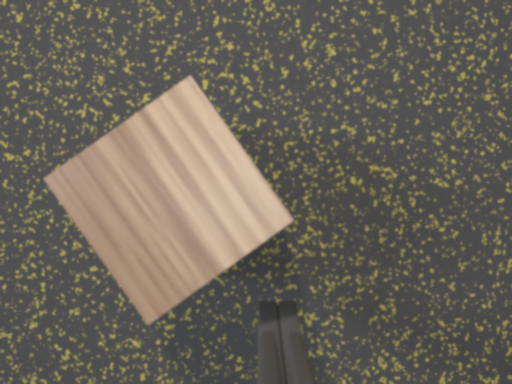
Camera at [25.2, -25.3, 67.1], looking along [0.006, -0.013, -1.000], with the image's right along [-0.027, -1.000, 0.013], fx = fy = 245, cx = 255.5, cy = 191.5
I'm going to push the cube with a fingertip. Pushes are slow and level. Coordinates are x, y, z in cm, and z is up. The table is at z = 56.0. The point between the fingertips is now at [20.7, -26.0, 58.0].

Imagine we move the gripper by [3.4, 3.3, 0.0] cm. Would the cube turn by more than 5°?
Yes
